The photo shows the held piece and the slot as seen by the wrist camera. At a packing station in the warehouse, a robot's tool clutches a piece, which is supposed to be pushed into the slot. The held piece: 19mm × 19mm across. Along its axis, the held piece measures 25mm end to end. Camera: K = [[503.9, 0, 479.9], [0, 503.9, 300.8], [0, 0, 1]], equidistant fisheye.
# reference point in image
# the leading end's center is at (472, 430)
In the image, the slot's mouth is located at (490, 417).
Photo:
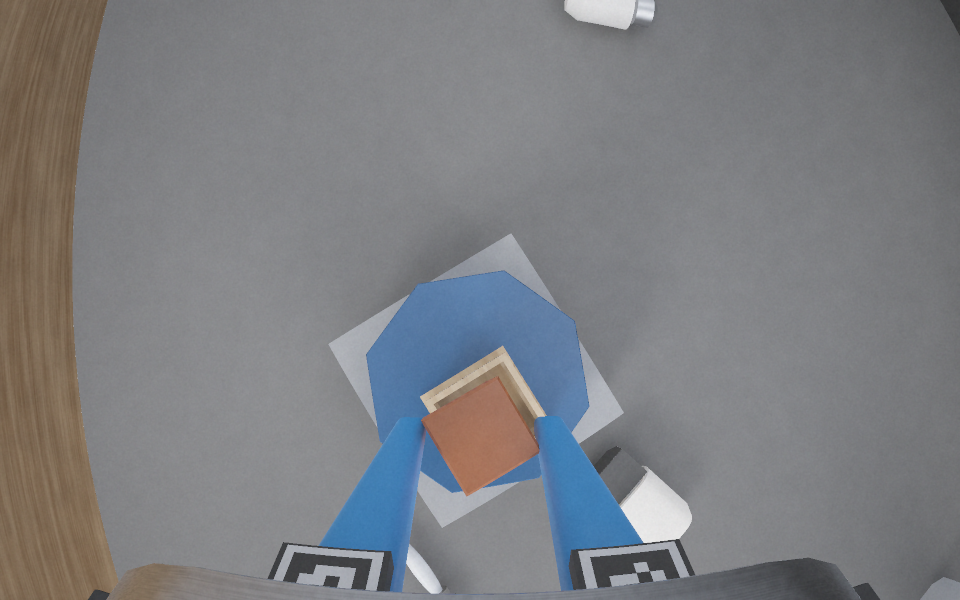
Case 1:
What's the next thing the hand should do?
Swing the piece's back end 4 degrees left and 4 degrees down in the image, pivoting on its leading end. Move the piece 4.9 mm right and 2.9 mm up in the image. Then guide it straight in.
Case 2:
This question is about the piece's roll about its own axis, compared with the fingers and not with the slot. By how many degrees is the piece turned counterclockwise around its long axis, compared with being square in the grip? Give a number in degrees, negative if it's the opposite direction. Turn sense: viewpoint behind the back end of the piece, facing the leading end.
30
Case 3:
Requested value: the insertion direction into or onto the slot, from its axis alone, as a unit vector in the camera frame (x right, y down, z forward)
[-0.03, 0.14, 0.99]
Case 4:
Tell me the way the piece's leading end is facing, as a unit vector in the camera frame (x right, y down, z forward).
[-0.10, 0.21, 0.97]
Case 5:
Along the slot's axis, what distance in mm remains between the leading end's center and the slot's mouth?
Unclear when looking along the axis: about 2 to 17 mm. A side view would help.
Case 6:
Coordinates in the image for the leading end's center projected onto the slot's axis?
(491, 420)
